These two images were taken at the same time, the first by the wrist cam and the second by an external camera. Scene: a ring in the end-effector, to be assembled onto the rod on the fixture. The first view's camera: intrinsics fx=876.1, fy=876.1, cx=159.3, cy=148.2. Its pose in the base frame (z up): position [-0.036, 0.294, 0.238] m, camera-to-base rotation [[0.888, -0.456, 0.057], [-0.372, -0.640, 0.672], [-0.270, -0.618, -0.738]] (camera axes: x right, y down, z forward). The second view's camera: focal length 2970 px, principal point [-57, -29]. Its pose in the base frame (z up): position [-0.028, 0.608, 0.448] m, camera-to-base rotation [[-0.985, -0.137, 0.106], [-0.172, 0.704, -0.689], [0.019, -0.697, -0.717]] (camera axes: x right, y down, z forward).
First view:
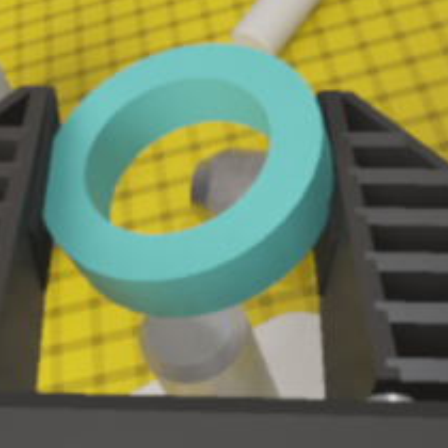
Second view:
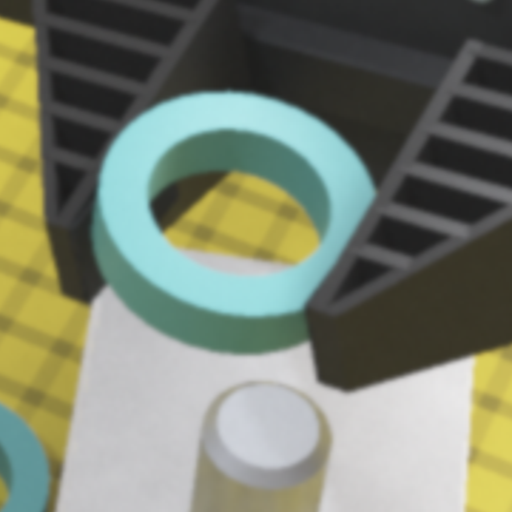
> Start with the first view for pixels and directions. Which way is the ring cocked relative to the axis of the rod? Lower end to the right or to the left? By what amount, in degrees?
Right, 3 degrees
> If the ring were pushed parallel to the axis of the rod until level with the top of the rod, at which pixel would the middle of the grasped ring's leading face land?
[247, 316]
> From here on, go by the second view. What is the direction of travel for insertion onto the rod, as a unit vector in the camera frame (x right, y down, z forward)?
[-0.02, 0.70, 0.72]
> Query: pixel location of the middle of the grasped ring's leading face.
[229, 242]
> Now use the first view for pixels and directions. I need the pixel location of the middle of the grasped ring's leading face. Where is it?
[196, 193]
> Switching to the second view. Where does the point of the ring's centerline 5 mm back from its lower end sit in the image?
[234, 219]
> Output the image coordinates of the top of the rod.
[268, 425]
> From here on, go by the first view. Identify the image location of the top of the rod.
[189, 324]
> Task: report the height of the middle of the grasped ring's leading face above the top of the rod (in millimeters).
32.7 mm
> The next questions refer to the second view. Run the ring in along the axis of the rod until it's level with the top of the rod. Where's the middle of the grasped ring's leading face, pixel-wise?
[207, 394]
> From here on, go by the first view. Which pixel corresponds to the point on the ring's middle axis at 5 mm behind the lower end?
[184, 170]
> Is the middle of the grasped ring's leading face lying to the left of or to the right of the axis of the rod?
Right
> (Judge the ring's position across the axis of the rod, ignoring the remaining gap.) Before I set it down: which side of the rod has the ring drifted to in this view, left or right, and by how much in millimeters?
Right, 8.7 millimeters
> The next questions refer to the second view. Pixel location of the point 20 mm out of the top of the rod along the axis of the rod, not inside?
[283, 335]
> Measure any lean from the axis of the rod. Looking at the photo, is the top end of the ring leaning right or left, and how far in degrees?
Right, 3°
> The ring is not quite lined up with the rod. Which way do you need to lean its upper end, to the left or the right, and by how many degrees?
To the left, 3°
